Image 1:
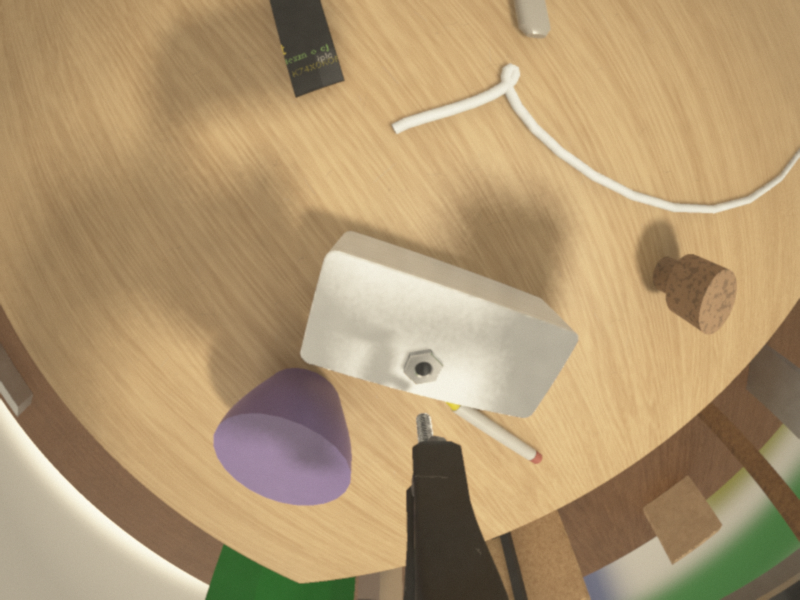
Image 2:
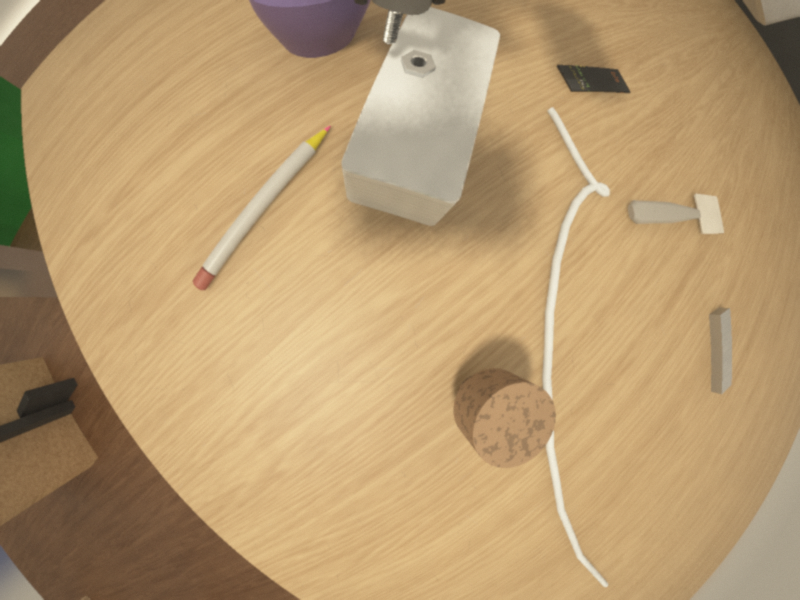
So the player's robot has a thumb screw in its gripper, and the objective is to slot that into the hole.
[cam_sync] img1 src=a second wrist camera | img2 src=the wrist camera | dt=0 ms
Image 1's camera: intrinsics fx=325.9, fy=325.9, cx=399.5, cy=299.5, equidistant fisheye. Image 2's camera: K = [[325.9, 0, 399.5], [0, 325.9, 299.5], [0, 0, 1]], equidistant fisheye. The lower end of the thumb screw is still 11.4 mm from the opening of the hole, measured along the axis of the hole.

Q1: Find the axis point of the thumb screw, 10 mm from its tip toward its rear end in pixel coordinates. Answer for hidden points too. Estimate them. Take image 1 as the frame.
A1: (425, 437)
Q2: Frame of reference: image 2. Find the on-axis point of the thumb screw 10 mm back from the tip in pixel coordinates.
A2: (393, 21)
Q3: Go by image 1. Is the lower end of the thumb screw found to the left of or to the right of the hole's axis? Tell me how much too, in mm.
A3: 2.1 mm left
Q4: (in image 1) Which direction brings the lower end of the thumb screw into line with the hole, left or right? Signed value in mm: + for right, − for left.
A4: +2.1
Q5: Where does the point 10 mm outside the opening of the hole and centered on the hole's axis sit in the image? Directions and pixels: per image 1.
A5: (425, 387)
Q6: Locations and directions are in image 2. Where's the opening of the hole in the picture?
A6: (418, 61)
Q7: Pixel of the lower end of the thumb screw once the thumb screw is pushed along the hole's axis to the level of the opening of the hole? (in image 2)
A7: (387, 59)
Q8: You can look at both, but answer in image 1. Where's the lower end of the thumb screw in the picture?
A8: (423, 418)
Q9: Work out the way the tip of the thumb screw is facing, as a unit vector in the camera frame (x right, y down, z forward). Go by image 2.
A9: [-0.16, 0.00, 0.99]
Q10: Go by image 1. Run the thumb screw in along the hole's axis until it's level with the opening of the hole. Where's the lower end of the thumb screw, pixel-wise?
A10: (420, 397)
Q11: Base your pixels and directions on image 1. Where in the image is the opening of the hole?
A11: (423, 369)
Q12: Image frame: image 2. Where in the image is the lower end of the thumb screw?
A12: (389, 40)
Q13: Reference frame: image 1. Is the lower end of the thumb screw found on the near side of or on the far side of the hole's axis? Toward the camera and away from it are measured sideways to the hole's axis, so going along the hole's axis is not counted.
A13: Far side
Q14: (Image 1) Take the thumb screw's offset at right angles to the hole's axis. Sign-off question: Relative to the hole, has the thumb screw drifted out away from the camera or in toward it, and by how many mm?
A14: Out away from the camera, 12.1 mm
